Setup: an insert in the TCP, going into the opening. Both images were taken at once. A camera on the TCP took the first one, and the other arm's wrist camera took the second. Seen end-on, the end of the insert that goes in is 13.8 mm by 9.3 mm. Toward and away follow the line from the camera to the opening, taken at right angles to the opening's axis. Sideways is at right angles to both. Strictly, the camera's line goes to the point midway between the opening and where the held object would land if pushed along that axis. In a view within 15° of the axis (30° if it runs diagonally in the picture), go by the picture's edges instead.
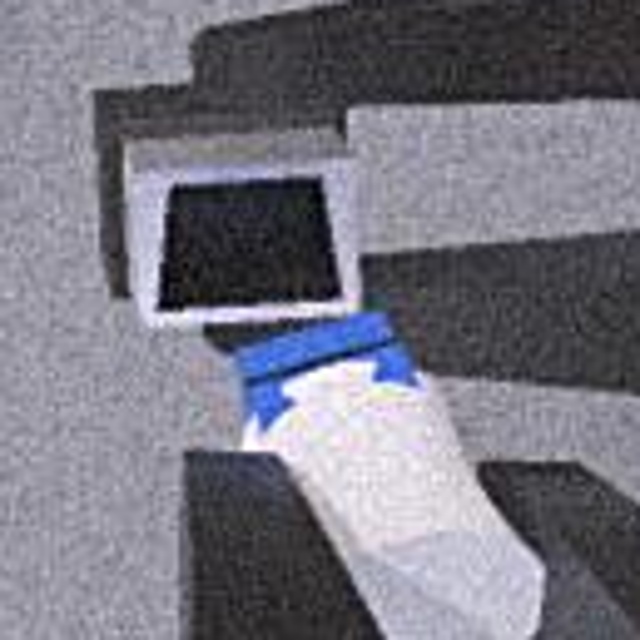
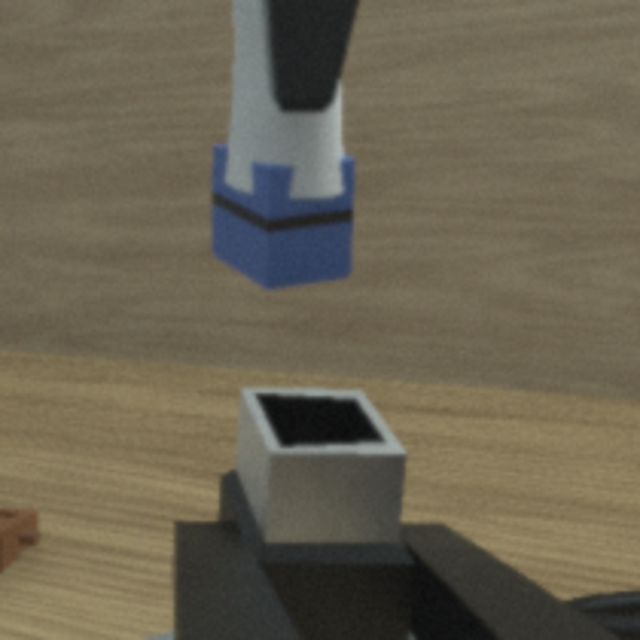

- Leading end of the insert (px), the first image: [321, 381]
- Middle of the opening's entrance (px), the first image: [247, 243]
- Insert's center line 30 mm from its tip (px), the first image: [413, 584]
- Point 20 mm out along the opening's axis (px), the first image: [288, 330]
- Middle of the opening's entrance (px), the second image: [318, 419]
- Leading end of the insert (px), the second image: [281, 268]
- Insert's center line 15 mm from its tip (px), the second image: [285, 118]
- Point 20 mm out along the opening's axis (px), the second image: [332, 233]
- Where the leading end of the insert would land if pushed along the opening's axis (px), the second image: [271, 428]
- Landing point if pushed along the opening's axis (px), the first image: [283, 303]
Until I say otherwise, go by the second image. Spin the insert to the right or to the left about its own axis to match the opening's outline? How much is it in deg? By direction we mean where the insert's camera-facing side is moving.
Left, 14.0°
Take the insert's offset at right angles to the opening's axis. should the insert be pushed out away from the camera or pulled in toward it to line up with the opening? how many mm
pushed out away from the camera, 3.9 mm
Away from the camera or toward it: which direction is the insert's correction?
Away from the camera.
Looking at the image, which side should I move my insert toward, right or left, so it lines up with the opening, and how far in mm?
Right, 4.7 mm
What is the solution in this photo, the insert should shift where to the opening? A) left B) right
B
